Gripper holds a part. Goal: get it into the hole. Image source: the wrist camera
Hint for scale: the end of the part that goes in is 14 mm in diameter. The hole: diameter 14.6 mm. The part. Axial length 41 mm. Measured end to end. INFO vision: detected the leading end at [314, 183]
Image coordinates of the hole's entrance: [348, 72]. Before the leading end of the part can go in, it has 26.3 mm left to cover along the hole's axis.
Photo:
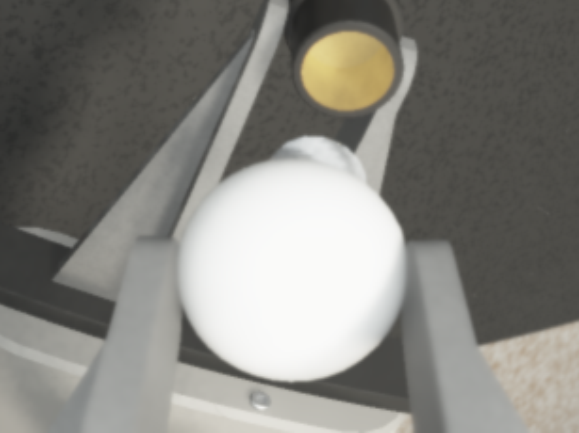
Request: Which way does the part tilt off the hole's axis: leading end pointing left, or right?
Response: Right

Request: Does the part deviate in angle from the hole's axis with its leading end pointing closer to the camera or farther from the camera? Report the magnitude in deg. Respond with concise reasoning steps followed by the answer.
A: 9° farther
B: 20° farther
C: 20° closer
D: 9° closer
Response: Leading end at [314, 183]
30 mm back along its center line: [291, 273]
If it were straight, that would be at [317, 350]
The difference has a component of 65.1 px closer to the camera
At about 6.44 px/mm, that's 65.1 / 6.44 = 10.1 mm
Its rear end leans asin(10.1 / 30) = 20° that way, so its leading end points farther from the camera
Final answer: B

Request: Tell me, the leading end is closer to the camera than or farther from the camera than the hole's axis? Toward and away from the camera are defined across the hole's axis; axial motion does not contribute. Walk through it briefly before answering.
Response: Leading end at [314, 183], hole at [348, 72]
Gap along the axis ≈ 26.3 mm
Pushed straight in, it lands at [312, 83]
Its miss has a component of 9.0 px farther from the camera
Scale that way ≈ 5.33 px/mm
Offset = 9.0 / 5.33 = 1.7 mm
Final answer: Farther

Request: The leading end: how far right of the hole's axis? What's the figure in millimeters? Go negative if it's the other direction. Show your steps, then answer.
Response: Leading end at [314, 183], hole at [348, 72]
Gap along the axis ≈ 26.3 mm
Pushed straight in, it lands at [312, 83]
Its miss has a component of 36.6 px left
Scale that way ≈ 6.29 px/mm
Offset = 36.6 / 6.29 = 5.8 mm
Final answer: -5.8
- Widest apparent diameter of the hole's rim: 92 px
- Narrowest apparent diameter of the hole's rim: 78 px
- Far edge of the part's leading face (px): [315, 229]
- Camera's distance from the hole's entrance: 13.8 cm
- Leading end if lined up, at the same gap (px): [357, 170]
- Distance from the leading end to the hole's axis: 6.1 mm
